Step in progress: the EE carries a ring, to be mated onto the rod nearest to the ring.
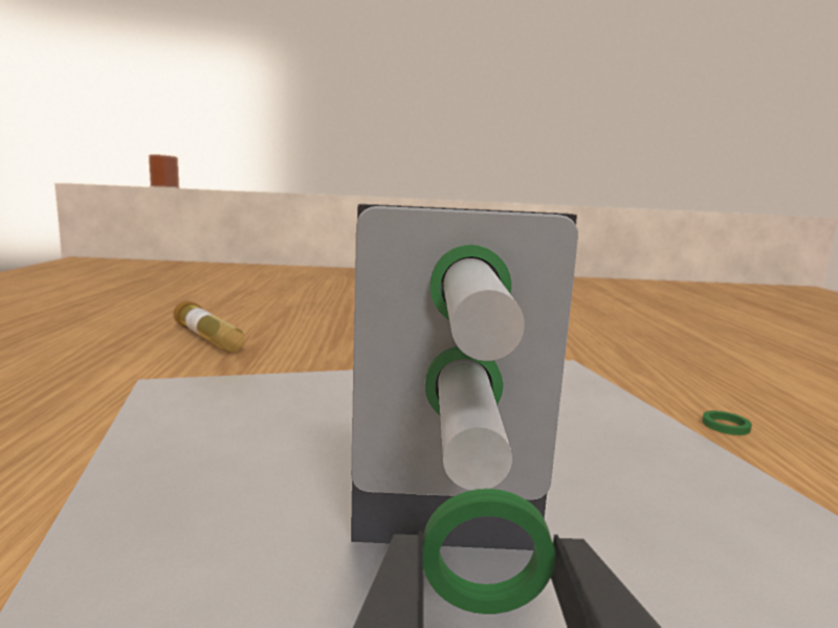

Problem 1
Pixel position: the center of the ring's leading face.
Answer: (486, 543)
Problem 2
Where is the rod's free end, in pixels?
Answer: (477, 459)
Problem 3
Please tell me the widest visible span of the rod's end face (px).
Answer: 69 px
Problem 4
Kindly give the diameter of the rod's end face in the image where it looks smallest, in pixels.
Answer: 62 px
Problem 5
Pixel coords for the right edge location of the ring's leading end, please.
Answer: (550, 535)
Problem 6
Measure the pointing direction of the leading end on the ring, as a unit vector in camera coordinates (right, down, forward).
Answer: [0.04, -0.25, 0.97]
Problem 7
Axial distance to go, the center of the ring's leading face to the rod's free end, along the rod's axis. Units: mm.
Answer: 23.7 mm
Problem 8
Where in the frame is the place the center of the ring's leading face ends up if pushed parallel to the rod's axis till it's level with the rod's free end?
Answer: (475, 481)
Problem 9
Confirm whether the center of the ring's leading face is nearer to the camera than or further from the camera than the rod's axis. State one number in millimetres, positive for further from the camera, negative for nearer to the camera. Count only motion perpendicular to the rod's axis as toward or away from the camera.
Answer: 5.4
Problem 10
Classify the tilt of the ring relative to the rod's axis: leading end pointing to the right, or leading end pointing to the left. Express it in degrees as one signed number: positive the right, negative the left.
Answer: 2
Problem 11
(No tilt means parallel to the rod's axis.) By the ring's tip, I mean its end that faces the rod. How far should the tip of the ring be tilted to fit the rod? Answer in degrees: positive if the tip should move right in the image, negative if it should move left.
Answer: -2°
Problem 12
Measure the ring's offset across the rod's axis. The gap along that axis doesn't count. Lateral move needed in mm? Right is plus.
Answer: 1.3 mm
